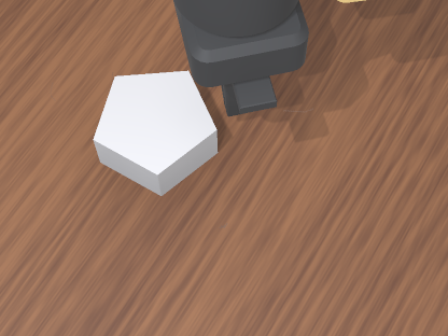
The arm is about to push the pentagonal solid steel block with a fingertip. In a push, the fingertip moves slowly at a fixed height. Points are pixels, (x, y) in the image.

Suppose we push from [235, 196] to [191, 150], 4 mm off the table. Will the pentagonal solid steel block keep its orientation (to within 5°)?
No.
